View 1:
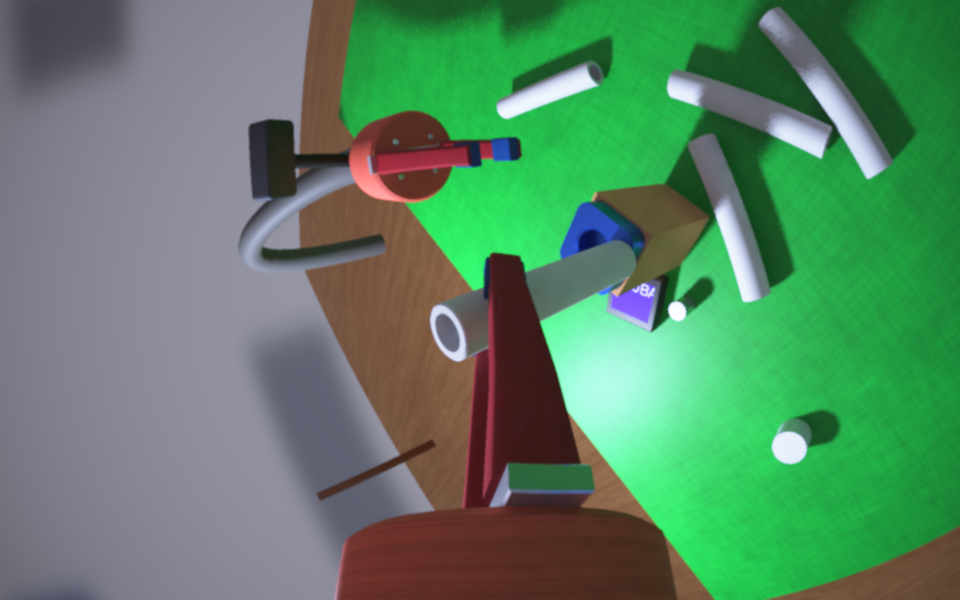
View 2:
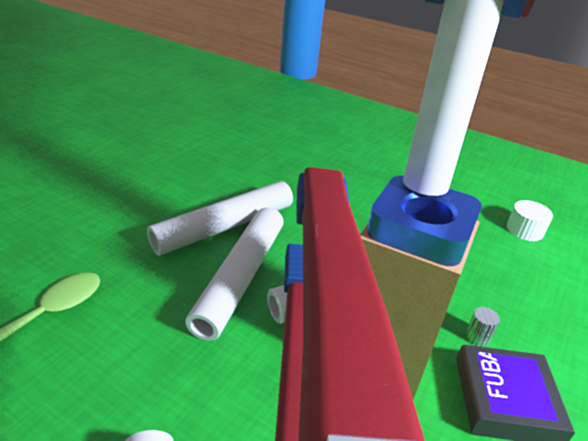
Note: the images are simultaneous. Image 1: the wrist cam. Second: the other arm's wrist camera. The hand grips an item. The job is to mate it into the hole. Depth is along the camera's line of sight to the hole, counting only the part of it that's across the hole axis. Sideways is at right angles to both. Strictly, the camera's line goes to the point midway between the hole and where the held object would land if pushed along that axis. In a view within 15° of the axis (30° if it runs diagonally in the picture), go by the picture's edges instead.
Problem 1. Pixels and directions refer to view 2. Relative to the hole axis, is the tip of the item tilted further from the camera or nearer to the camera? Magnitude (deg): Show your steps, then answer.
Tip at [425, 183]
50 mm back along its center line: [450, 89]
If it were straight, that would be at [451, 91]
The difference has a component of 1.5 px further from the camera
At about 0.74 px/mm, that's 1.5 / 0.74 = 2.0 mm
Its rear end leans asin(2.0 / 50) = 2° that way, so its tip points nearer to the camera
=> Nearer, 2°

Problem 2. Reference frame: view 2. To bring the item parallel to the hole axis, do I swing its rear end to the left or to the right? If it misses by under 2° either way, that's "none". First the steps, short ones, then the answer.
Tip at [425, 183]
50 mm back along its center line: [450, 89]
If it were straight, that would be at [451, 91]
The difference has a component of 0.9 px to the left
At about 2.23 px/mm, that's 0.9 / 2.23 = 0.4 mm
Its rear end leans asin(0.4 / 50) = 0° that way
=> none

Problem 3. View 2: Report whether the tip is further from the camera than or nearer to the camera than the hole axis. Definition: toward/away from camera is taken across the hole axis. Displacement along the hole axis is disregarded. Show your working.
View 2: tip at [425, 183], hole at [429, 207]
View 1: tip at [618, 259], hole at [591, 249]
Let g be the gap along the axis, d the offset away from view 2's camera, and s the offset to the right in view 2
s ≈ -4.9 mm
In view 2 it looks 11.7 mm out along the axis: 0.85 g + 0.53 d + 0.01 s = 11.7
In view 1 it looks -13.5 mm out along the axis: 0.62 g - 0.56 d + 0.54 s = -13.5
Solving: g = 1.0 mm, d = 20.5 mm
=> Further
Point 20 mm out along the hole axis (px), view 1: [571, 255]
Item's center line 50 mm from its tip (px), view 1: [567, 281]
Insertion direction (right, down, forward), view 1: [0.78, -0.27, 0.56]
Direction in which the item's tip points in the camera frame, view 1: [0.76, -0.29, 0.59]
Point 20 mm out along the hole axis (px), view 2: [439, 172]
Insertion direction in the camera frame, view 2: [-0.07, 0.80, 0.59]
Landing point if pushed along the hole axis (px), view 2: [425, 185]
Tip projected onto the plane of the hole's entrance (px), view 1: [619, 259]
